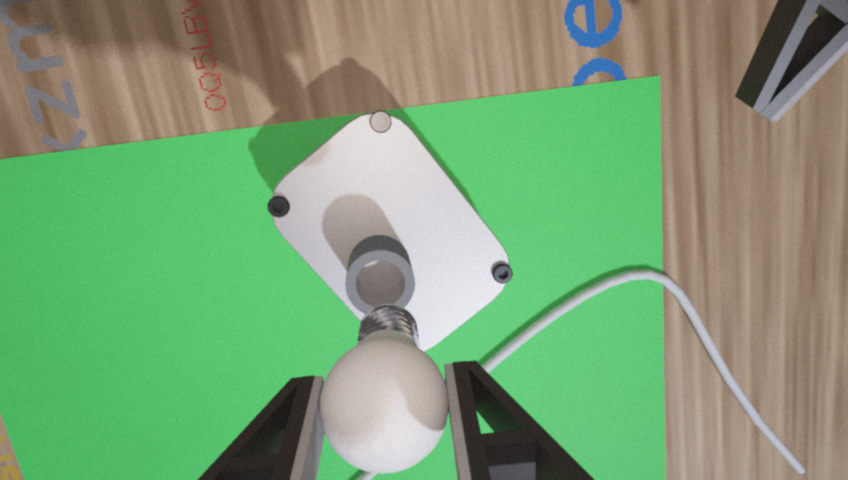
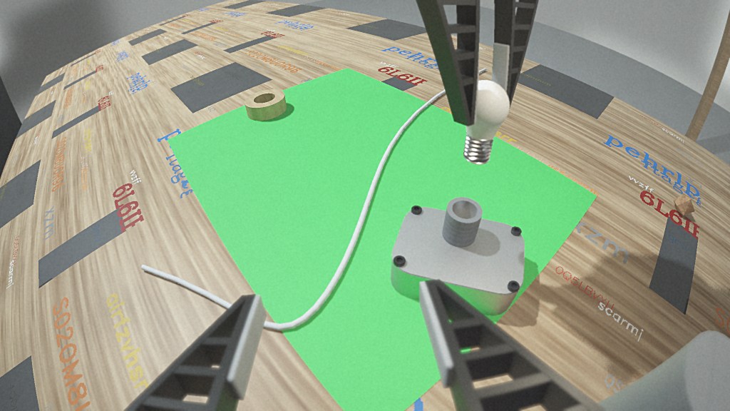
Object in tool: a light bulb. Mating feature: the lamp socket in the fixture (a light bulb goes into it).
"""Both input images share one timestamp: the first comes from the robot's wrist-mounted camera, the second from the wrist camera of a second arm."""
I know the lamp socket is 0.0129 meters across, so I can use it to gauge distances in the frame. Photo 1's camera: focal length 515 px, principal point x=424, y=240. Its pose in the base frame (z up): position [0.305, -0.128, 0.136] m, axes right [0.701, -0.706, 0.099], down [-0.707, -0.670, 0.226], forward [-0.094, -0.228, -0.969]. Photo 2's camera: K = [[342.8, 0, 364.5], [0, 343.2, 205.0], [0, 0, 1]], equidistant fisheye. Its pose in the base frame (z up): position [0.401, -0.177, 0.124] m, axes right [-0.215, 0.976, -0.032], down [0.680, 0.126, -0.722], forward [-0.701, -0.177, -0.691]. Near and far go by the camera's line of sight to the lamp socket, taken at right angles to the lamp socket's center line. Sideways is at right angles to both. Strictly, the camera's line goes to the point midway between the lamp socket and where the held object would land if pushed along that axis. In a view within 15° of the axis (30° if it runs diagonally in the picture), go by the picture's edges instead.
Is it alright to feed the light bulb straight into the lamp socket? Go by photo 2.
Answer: Not yet. Tilt the light bulb's rear end 5 degrees toward the viewer, pivoting on its leading end. Shift the light bulb 1.5 mm away from the viewer. Then guide it straight in.
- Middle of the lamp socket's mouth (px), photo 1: x=380, y=284
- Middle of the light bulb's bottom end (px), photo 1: x=389, y=329
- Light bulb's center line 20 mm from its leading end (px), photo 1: x=385, y=385
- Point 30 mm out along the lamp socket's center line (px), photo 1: x=382, y=329
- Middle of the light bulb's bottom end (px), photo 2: x=476, y=158
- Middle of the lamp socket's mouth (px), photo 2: x=464, y=209
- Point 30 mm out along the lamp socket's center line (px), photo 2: x=475, y=160
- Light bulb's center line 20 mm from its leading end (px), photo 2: x=483, y=115
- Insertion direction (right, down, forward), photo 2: [0.03, 0.72, 0.69]
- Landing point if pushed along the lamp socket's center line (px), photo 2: x=464, y=211
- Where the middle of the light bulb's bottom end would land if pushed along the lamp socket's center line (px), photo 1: x=385, y=281
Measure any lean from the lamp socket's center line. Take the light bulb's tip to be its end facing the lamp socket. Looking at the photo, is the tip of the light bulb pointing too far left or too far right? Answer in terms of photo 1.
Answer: It's pointing too far right.
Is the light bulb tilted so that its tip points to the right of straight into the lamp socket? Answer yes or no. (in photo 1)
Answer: yes
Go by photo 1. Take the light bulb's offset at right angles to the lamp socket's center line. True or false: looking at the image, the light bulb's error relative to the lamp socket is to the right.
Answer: True
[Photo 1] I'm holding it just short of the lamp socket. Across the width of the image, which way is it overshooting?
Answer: To the right.
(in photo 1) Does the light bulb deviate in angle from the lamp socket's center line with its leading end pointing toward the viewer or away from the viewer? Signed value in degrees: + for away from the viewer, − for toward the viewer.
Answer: -4
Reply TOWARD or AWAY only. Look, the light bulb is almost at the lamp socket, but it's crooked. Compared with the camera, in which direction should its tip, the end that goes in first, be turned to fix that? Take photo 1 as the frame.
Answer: AWAY
